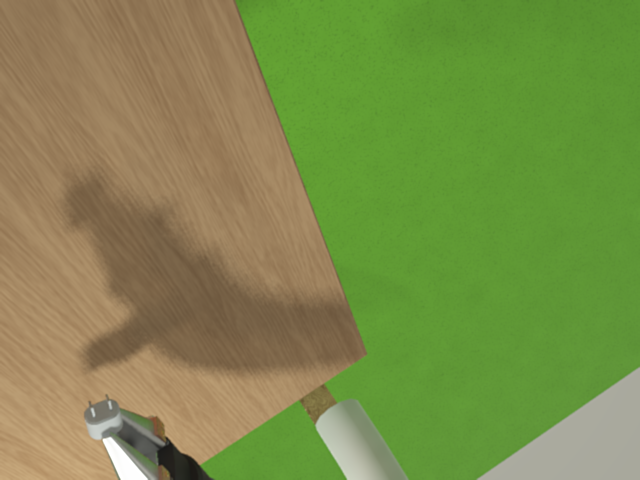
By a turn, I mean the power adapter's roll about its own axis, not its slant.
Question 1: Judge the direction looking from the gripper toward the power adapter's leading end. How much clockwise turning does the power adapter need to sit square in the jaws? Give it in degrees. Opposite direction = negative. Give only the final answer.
-16.3
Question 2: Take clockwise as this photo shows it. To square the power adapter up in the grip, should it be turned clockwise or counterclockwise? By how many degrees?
Clockwise, 16.3°
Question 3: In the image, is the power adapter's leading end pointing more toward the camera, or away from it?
Toward
